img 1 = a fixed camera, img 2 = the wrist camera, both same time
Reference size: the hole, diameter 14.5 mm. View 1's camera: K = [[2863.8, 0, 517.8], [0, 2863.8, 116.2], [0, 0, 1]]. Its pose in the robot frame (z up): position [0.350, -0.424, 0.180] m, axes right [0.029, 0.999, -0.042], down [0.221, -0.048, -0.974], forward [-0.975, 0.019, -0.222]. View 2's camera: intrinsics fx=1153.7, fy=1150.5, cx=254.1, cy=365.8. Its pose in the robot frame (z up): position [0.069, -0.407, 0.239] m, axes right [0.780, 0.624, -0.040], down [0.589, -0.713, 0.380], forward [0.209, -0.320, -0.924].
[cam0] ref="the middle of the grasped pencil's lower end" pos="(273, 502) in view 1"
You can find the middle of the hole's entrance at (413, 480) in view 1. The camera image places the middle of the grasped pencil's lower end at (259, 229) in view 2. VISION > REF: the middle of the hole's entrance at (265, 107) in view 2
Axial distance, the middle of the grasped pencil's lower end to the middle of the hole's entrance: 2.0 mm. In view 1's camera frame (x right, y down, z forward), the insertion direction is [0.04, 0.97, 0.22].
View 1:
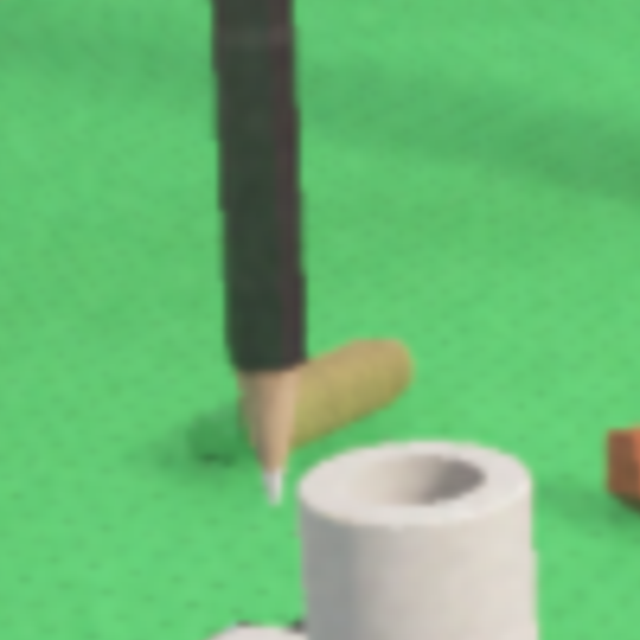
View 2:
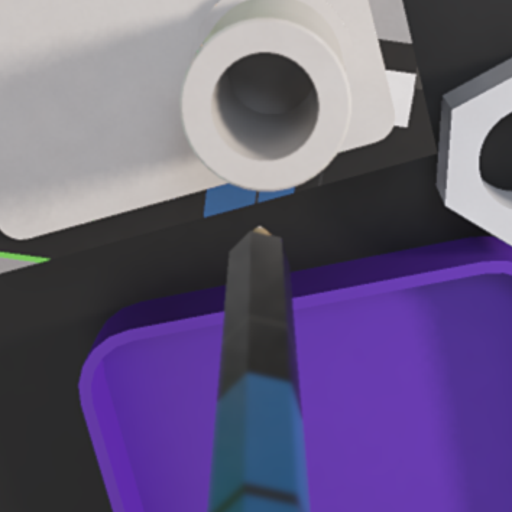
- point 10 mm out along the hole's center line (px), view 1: (407, 383)
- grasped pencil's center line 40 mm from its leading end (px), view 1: (256, 94)
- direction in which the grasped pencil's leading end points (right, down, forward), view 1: [0.02, 0.97, 0.25]
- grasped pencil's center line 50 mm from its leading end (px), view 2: (259, 367)
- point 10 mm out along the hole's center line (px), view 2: (262, 121)
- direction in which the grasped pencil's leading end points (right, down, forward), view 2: [0.00, -0.38, 0.93]
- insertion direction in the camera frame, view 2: [0.04, -0.38, 0.92]
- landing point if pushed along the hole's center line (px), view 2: (260, 225)
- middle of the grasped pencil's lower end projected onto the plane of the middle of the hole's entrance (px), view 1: (274, 522)
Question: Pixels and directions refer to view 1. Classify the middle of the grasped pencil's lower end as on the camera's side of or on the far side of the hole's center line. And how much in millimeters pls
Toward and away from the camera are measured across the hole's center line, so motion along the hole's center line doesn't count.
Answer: camera's side, 9.0 mm
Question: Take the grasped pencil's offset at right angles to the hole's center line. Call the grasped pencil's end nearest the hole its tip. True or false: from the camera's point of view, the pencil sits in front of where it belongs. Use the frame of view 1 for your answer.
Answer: True
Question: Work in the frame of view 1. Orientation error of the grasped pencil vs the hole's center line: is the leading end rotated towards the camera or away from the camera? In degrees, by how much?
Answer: away, 2 degrees
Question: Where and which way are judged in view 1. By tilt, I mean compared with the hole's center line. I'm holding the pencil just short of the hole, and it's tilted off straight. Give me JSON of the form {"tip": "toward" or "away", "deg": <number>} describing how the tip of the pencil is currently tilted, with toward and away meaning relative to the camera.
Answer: {"tip": "away", "deg": 2}
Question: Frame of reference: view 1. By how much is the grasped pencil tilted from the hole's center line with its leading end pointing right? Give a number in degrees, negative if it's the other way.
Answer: -1
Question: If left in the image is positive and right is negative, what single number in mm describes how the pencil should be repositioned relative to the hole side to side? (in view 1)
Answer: -13.6 mm
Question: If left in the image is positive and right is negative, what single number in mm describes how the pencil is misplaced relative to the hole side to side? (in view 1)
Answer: +13.6 mm
